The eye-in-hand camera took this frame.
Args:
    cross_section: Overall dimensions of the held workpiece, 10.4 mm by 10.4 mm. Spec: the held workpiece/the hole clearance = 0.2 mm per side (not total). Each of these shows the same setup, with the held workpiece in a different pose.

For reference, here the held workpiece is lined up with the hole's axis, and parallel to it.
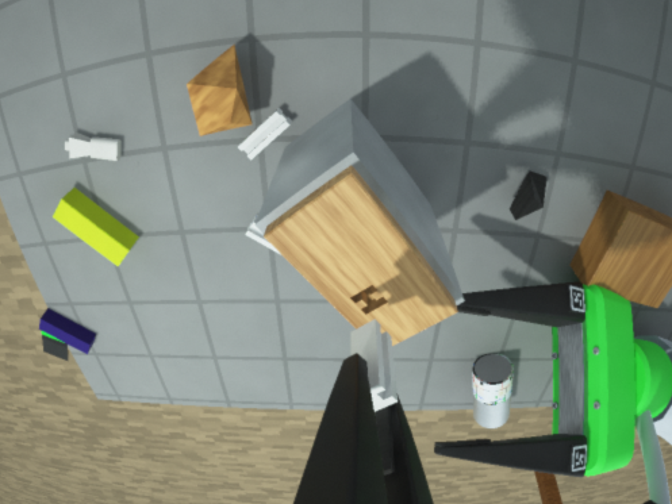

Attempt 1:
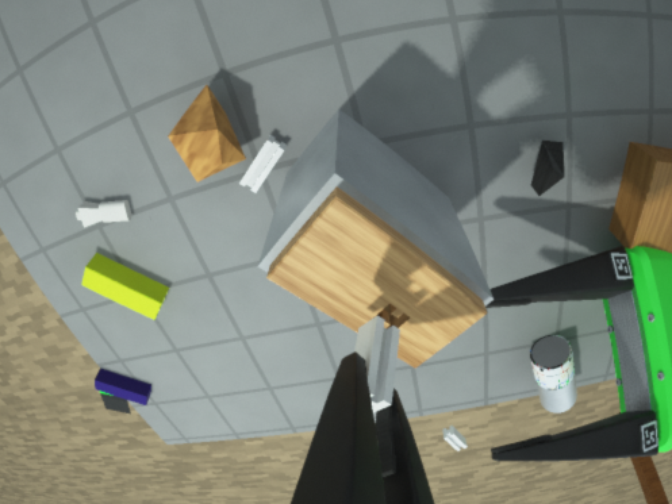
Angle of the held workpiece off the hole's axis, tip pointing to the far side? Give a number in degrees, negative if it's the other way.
-9.0

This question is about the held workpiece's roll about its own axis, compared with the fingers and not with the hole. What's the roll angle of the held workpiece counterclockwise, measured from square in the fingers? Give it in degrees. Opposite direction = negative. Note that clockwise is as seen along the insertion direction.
15.4

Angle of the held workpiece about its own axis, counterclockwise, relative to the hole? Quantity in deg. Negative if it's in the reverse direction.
1.8

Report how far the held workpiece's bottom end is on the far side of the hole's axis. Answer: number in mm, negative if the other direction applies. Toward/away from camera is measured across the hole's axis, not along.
-4.0
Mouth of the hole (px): (390, 319)
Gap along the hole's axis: 9.2 mm

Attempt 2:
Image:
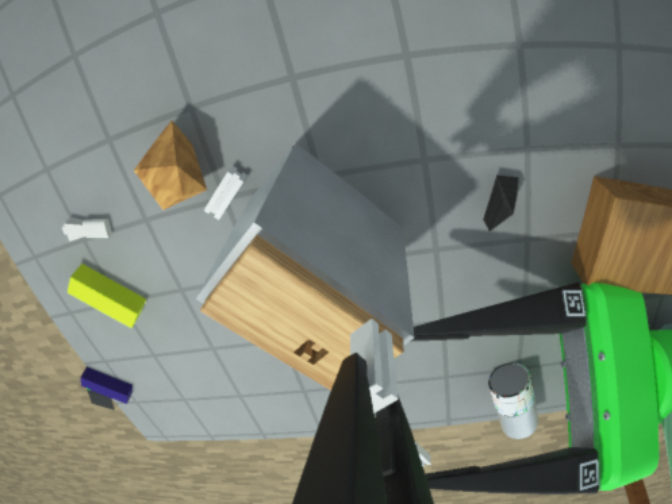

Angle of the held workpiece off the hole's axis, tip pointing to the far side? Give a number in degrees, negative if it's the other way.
0.0

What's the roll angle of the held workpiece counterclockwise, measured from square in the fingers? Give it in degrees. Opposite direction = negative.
8.2

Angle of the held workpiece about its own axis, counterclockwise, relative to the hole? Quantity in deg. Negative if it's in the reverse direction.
-4.2

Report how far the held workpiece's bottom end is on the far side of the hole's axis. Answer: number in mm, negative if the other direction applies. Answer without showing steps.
-21.6
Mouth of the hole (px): (311, 352)
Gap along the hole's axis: 9.2 mm

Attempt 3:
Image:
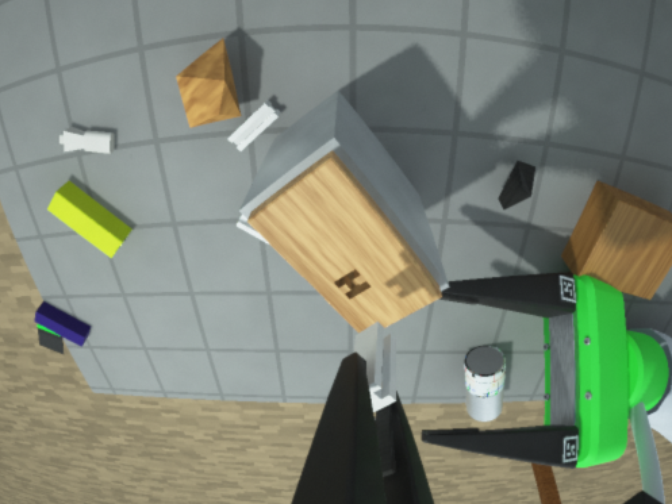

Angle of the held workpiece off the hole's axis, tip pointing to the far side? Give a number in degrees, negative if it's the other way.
3.4

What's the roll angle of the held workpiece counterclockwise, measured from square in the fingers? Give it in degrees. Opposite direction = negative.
5.8

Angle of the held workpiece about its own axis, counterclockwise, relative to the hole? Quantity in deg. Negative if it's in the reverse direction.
5.7

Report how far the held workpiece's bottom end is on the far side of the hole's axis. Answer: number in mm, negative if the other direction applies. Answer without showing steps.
5.7
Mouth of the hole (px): (352, 284)
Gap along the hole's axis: 24.9 mm

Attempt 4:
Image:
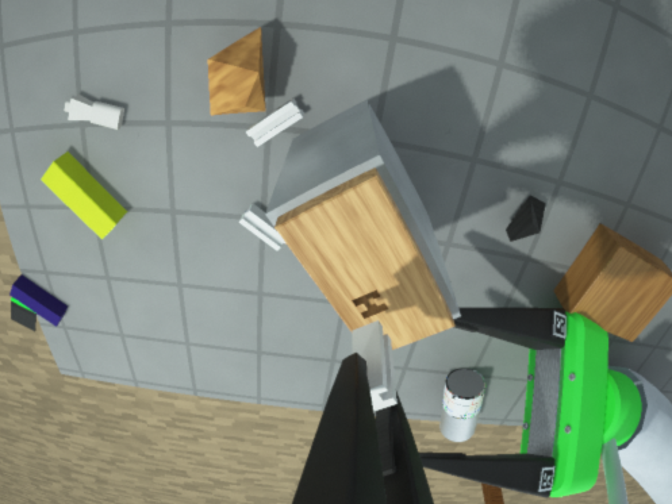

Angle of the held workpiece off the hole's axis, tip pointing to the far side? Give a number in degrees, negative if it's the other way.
0.6

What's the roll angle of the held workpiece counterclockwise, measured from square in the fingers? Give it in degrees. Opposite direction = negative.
-8.3

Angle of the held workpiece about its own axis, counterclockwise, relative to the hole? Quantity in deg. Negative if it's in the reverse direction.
0.0
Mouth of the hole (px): (370, 304)
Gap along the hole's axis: 17.3 mm

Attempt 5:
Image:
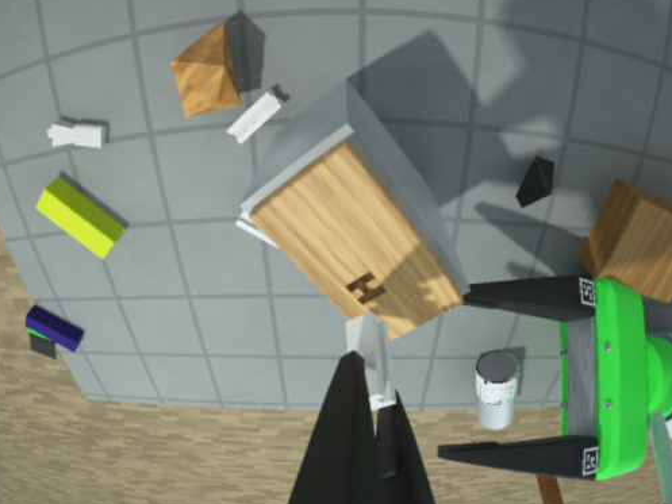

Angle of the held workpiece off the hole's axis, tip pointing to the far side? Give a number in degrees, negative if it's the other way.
-17.2

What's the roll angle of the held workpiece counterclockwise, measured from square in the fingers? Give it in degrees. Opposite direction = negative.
-1.1

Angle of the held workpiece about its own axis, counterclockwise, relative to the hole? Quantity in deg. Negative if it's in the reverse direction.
0.0

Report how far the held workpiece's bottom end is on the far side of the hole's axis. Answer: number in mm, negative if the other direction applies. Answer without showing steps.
6.7
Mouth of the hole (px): (366, 288)
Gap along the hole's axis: 10.7 mm

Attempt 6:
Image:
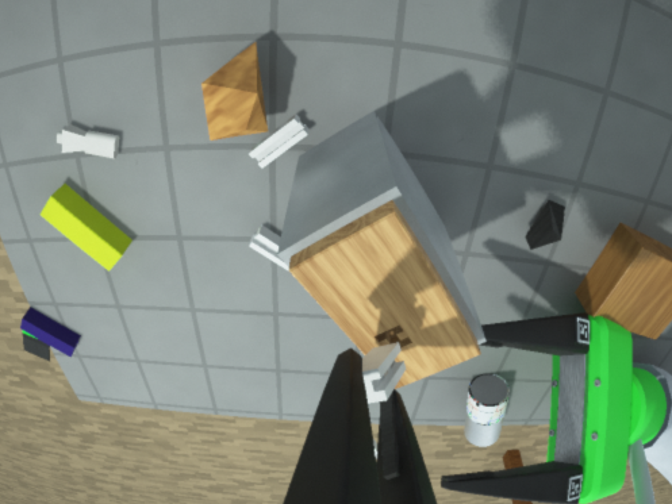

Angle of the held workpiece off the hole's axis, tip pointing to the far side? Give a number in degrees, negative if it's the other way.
31.4

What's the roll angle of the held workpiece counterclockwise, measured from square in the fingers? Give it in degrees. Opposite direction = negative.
-14.6

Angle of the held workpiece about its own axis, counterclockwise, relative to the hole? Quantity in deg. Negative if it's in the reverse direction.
-10.0

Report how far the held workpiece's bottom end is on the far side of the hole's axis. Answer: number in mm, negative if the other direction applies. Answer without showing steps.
3.6
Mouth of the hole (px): (393, 339)
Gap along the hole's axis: 5.9 mm

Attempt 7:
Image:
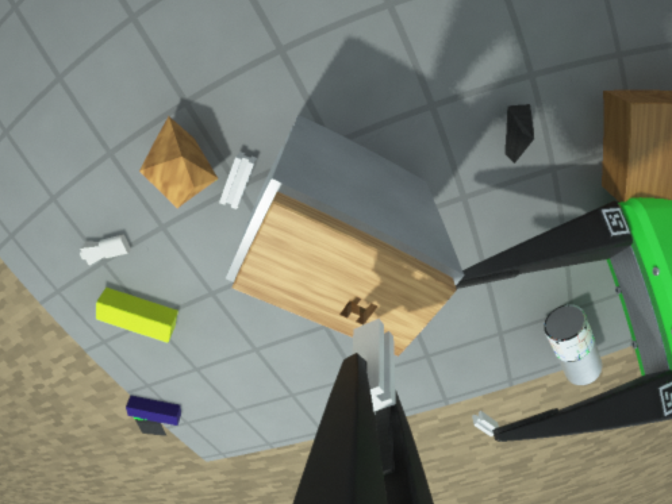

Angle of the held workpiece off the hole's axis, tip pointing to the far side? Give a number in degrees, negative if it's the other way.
-2.9

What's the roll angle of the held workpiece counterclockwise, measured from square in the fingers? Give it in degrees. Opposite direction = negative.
-3.5

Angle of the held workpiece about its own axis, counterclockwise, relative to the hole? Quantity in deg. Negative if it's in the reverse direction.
-27.5

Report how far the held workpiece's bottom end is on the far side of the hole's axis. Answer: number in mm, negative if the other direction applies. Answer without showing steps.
1.1
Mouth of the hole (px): (358, 310)
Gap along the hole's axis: 11.7 mm
